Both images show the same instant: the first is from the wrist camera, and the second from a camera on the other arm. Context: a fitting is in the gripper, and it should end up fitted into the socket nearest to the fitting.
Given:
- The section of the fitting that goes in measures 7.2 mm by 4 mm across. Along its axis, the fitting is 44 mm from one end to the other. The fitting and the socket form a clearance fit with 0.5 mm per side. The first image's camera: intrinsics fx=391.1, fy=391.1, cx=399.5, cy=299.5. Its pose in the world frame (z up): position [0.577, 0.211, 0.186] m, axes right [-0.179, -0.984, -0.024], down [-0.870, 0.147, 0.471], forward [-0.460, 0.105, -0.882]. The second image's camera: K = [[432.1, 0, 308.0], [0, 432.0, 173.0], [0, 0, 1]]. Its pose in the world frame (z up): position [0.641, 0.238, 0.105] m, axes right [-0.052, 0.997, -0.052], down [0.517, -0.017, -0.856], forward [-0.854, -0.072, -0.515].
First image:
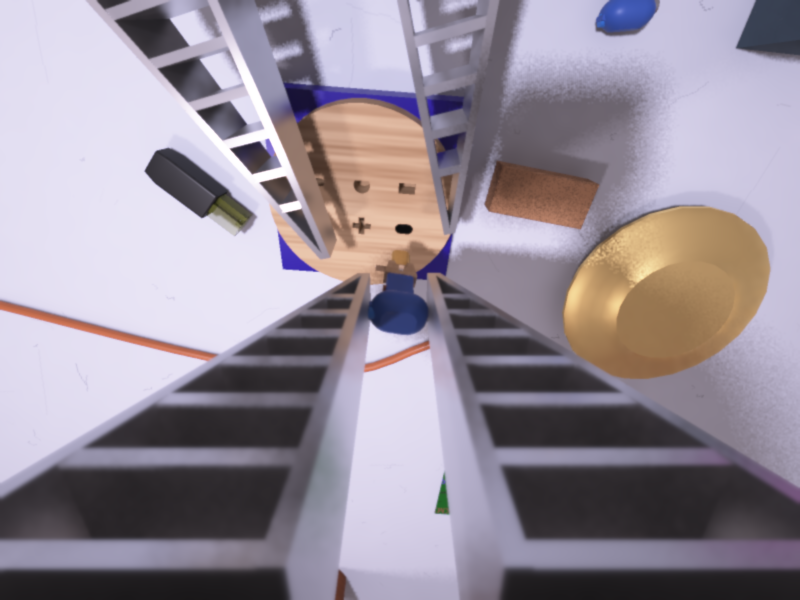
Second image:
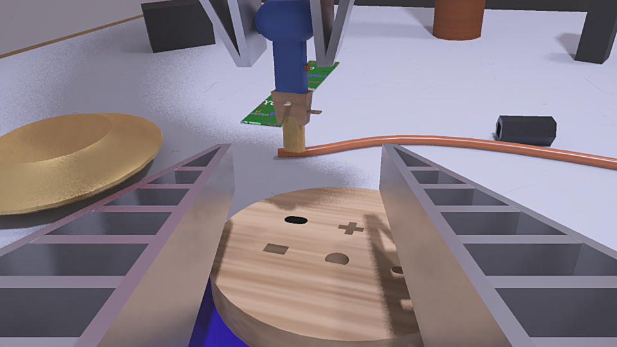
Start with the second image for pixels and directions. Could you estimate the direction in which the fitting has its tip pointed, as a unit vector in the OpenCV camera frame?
[0.03, 0.91, 0.42]
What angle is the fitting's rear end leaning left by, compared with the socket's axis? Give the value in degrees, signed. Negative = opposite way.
1
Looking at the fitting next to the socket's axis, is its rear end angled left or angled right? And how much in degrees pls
1° left
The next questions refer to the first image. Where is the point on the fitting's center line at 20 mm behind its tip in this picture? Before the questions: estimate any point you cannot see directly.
[399, 281]
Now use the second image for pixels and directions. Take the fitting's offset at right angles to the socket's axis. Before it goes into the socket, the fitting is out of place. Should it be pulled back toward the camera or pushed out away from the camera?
Pushed out
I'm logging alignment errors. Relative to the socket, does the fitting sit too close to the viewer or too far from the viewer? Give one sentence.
It sits too close to the viewer.
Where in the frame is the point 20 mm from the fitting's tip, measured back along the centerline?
[291, 86]
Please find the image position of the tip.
[294, 149]
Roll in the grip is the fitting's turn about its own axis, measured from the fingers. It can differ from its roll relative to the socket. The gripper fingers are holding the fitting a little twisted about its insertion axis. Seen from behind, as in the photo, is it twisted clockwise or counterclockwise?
Clockwise
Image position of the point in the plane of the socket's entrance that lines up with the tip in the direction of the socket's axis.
[296, 222]
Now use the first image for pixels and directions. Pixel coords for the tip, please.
[400, 254]
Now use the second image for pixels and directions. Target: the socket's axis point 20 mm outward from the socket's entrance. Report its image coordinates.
[294, 165]
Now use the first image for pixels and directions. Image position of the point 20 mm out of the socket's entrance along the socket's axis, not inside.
[402, 251]
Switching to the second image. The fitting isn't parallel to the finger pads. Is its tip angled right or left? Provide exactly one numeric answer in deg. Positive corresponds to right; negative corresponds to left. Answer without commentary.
-1
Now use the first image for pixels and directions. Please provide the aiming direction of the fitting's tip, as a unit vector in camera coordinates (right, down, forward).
[0.02, -0.57, 0.82]
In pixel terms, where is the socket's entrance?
[403, 229]
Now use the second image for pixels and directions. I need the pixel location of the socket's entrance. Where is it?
[296, 220]
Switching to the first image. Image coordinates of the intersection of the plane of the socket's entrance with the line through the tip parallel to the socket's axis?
[402, 225]
